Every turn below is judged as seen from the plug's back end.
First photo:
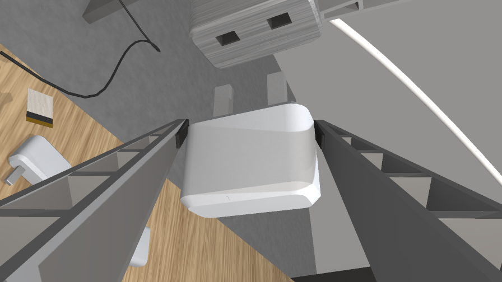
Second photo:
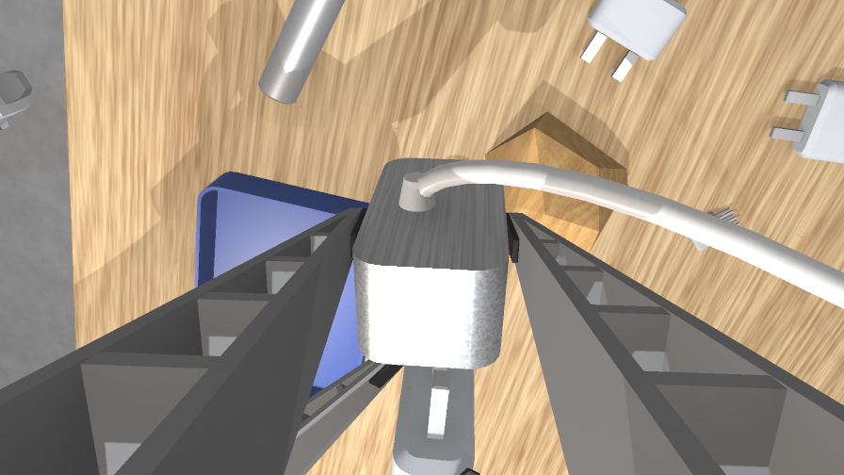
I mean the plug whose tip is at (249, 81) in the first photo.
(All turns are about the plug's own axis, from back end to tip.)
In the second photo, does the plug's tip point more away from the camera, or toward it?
Toward
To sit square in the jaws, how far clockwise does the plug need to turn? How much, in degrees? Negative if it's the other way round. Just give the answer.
22.1
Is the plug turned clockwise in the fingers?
No
